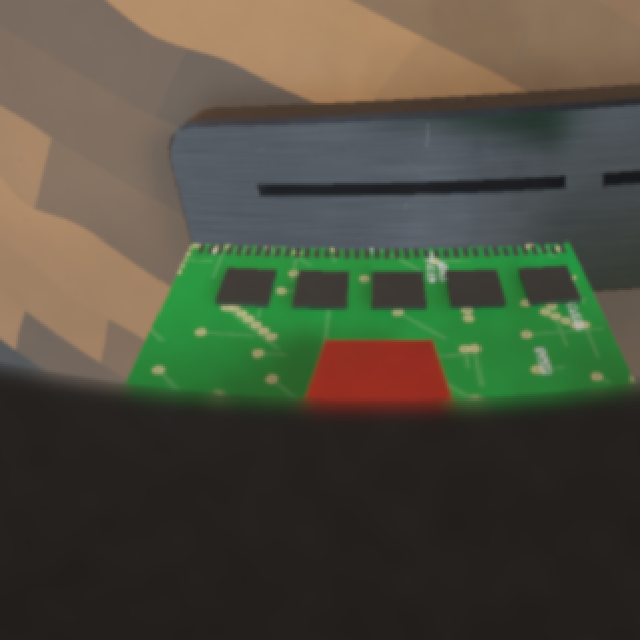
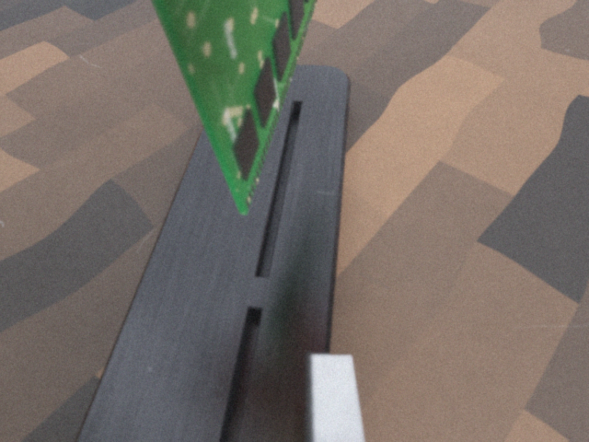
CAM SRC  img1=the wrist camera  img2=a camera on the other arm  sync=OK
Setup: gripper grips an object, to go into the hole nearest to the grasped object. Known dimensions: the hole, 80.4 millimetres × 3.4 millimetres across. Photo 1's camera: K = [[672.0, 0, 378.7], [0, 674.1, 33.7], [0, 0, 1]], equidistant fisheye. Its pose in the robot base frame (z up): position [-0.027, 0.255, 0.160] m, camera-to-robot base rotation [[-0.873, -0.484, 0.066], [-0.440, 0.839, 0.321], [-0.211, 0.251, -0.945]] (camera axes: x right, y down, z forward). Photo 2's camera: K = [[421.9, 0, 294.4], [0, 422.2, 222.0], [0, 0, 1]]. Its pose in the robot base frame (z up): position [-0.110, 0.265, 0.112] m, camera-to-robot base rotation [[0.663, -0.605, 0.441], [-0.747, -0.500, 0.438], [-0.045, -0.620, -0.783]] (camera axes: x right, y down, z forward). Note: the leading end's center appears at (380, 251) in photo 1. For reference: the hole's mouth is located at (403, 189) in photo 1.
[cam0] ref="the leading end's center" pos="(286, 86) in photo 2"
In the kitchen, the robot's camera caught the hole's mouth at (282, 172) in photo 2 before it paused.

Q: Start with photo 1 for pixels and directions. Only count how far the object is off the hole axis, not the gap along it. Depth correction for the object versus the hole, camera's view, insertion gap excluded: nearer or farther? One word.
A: farther
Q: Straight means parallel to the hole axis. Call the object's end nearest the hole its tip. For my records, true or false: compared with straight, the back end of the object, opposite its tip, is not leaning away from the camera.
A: True
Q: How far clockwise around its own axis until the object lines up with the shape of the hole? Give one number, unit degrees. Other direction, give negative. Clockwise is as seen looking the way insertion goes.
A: -7
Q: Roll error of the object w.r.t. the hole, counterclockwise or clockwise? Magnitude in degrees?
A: 7° clockwise
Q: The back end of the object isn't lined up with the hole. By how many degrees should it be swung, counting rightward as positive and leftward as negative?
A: -11°
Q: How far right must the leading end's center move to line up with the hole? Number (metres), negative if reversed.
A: -0.0002
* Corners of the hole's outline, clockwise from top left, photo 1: (256, 185), (564, 176), (564, 189), (258, 196)
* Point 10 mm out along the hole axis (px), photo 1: (396, 208)
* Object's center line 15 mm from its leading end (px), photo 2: (280, 39)
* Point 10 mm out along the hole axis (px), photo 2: (280, 150)
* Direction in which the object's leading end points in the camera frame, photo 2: [0.08, 0.44, 0.89]
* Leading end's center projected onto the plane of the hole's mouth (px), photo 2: (292, 177)
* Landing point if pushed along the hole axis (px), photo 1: (409, 176)
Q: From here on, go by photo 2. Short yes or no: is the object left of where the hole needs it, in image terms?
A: No
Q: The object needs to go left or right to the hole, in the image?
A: Left
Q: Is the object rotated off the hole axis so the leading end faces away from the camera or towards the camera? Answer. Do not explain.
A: Away
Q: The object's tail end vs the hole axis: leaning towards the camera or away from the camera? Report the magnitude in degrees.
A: 12° towards
